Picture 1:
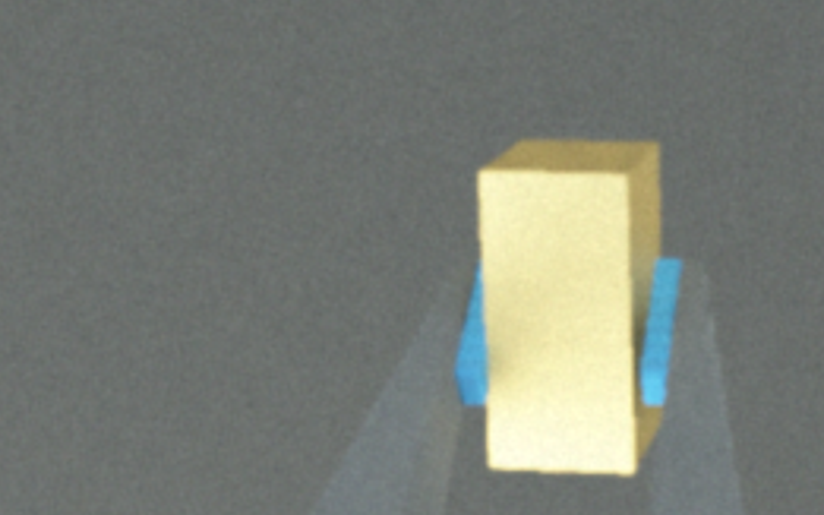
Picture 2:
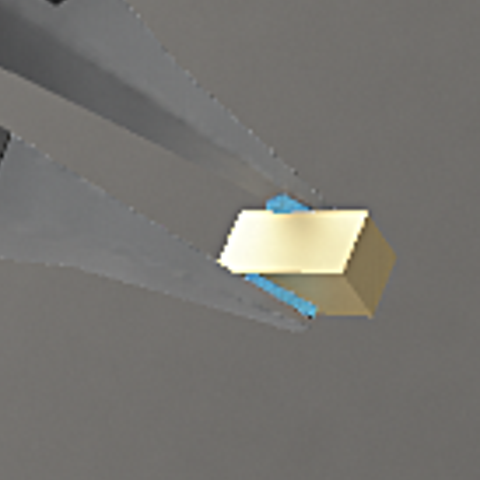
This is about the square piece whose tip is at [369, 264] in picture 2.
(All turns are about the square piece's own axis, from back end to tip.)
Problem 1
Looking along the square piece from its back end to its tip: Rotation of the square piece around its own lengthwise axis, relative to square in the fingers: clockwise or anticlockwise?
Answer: Anticlockwise

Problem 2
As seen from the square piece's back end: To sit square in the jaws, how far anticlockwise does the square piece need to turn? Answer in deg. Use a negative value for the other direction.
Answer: -6
